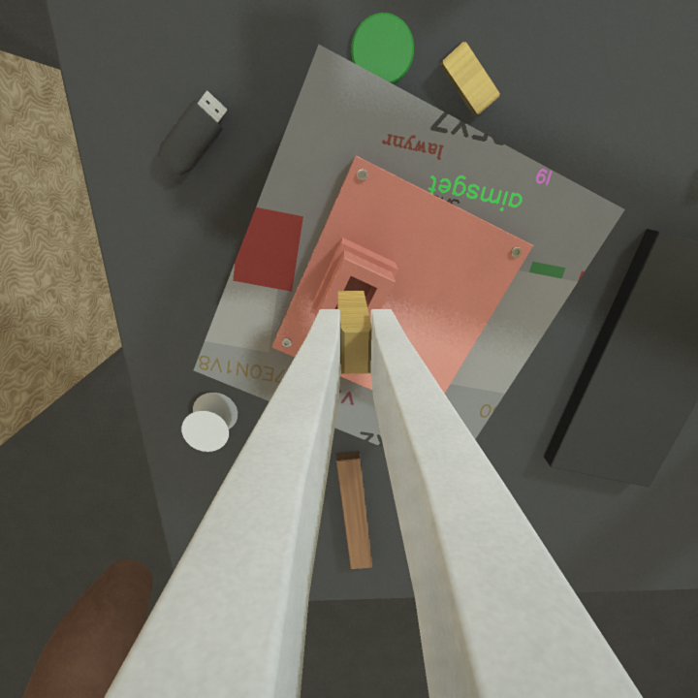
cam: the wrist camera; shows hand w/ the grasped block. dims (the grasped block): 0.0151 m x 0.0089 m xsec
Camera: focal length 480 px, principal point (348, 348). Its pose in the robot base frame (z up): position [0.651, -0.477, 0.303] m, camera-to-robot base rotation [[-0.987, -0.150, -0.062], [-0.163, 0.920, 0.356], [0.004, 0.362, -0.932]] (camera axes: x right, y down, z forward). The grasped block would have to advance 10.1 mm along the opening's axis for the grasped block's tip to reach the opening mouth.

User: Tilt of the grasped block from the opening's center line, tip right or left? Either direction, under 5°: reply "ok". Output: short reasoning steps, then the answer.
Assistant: Tip at (350, 310)
30 mm back along its center line: (355, 347)
If it were straight, that would be at (351, 339)
The difference has a component of 4.2 px right
At about 3.36 px/mm, that's 4.2 / 3.36 = 1.2 mm
Its rear end leans asin(1.2 / 30) = 2° that way, so its tip points left
Final answer: ok
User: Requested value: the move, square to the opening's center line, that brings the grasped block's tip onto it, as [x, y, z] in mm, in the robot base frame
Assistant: [-1.4, -0.3, 0.0]
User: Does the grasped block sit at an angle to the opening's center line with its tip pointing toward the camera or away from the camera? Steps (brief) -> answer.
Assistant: If it were straight, the grasped block would be seen about 17° from end-on
It's seen about 22° from end-on
Its rear end leans 22 - 17 = 5° away from the camera, so its tip points toward the camera
Final answer: Toward
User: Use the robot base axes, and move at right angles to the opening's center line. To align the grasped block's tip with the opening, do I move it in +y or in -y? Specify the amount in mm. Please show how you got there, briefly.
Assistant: Move right ≈ 1.4 mm, along [-0.98, -0.20, 0.00]
Move away from the camera ≈ 0.0 mm, along [-0.20, 0.98, 0.00]
y: 1.4 × -0.2 + 0.0 × 0.98 = -0.3 mm
Final answer: -y, 0.3 mm
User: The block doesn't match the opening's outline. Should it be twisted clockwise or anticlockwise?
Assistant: clockwise
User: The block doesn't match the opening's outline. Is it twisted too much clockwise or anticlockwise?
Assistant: anticlockwise
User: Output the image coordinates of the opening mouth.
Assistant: (354, 302)
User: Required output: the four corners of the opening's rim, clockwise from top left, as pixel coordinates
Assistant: (350, 275), (377, 288), (357, 327), (331, 316)
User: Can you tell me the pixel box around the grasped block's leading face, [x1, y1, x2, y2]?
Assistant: [340, 292, 360, 327]
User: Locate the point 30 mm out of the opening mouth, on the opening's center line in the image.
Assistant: (355, 327)
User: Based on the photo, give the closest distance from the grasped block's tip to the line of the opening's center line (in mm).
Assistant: 1.4 mm
